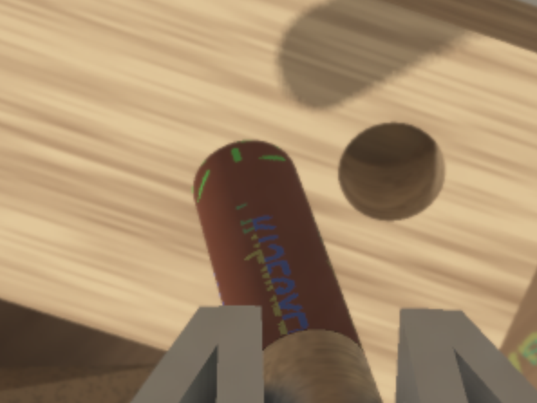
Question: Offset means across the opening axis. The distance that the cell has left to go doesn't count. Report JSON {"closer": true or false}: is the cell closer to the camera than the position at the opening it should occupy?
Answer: {"closer": true}

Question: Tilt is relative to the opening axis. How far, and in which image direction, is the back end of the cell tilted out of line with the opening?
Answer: 9° to the right

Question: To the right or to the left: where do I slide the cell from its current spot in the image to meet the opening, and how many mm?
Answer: To the right, 15.1 mm

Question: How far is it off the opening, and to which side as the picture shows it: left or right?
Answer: 15.1 mm to the left

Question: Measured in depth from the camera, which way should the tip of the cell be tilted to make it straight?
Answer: Away from the camera

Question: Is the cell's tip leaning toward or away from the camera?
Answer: It's leaning toward the camera.

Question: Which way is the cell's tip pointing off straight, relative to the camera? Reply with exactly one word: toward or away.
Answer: toward
